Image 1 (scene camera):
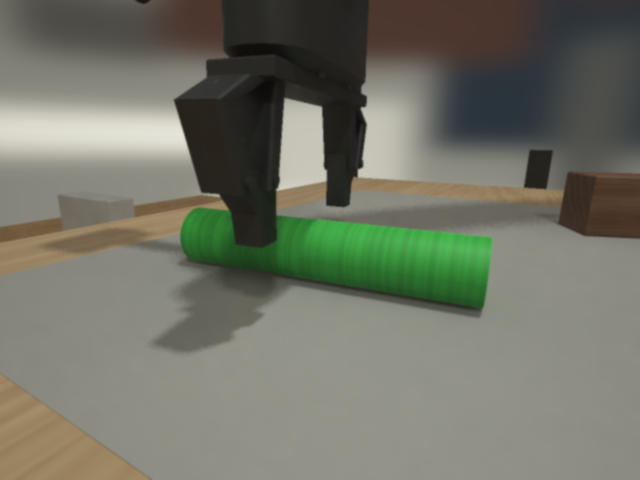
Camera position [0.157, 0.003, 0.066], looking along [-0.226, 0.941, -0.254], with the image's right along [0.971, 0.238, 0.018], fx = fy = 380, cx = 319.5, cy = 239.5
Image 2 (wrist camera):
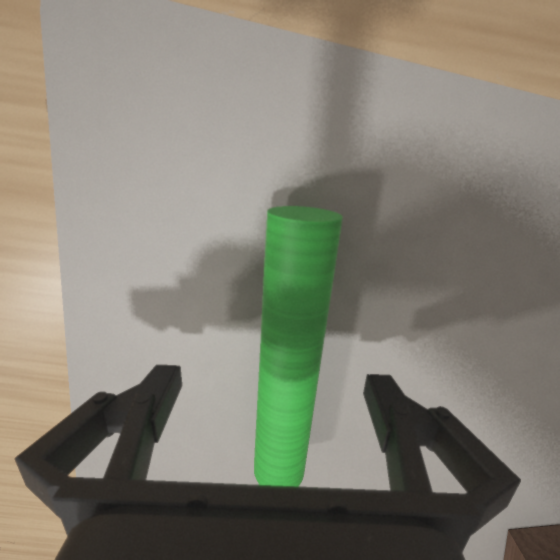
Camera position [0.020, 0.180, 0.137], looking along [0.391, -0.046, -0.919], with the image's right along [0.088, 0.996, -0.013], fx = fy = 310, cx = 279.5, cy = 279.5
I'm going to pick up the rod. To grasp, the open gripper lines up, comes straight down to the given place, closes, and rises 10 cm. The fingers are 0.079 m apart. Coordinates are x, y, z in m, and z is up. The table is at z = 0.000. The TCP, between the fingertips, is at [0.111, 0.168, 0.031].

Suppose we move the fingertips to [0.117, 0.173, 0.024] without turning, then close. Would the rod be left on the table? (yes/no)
yes
